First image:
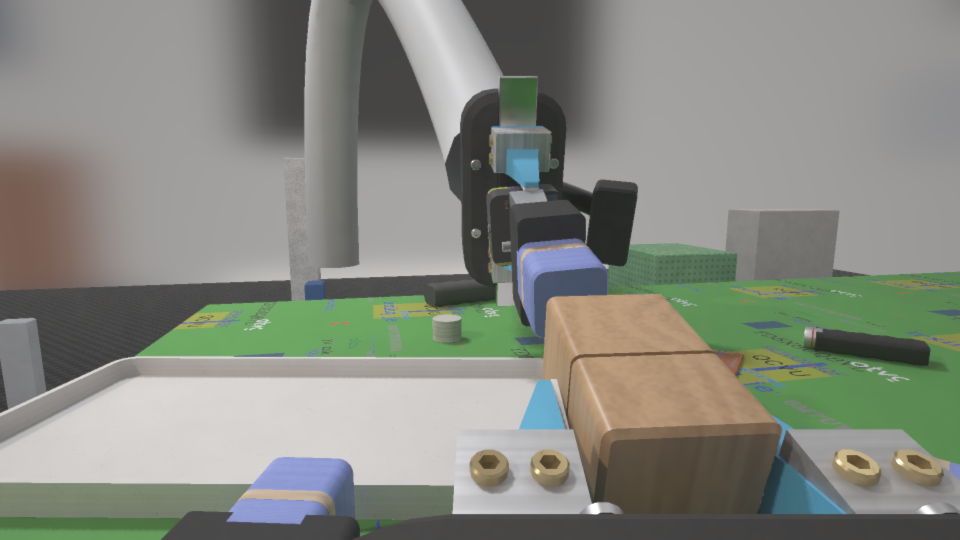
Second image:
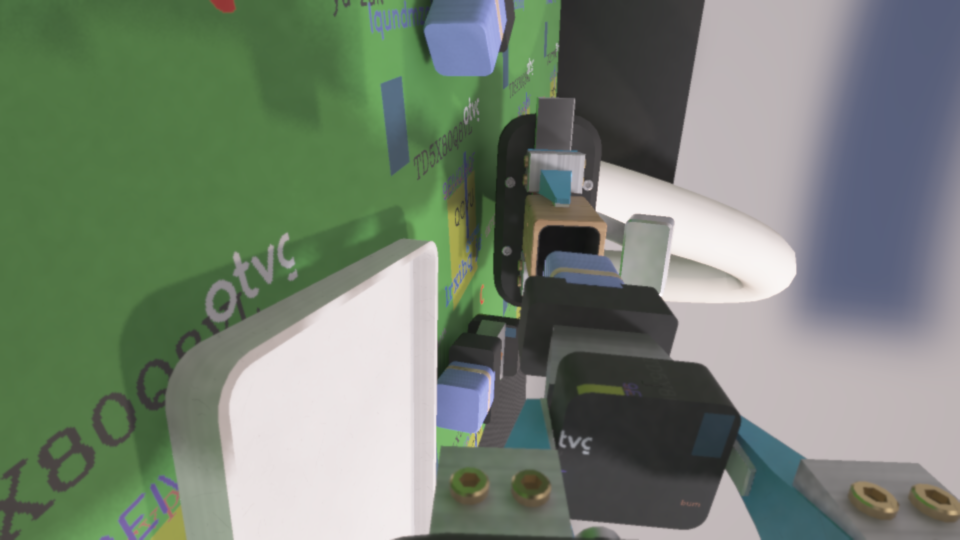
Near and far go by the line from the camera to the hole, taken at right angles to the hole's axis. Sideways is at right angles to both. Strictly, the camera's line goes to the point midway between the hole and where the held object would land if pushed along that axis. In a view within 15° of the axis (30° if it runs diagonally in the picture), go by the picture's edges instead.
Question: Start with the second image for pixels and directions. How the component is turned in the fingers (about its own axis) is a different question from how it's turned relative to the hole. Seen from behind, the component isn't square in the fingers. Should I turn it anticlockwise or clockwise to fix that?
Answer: anticlockwise

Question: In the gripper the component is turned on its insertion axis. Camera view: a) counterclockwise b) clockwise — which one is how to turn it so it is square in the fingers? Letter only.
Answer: a

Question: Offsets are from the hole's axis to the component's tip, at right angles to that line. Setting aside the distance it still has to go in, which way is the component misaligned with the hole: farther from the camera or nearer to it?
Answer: Farther

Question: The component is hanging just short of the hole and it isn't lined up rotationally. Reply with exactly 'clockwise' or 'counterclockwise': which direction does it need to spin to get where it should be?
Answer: counterclockwise

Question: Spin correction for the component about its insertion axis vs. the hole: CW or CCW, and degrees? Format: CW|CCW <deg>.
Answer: CCW 4

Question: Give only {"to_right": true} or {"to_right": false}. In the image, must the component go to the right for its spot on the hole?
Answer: {"to_right": true}

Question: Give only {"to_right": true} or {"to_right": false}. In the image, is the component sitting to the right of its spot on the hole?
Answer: {"to_right": false}
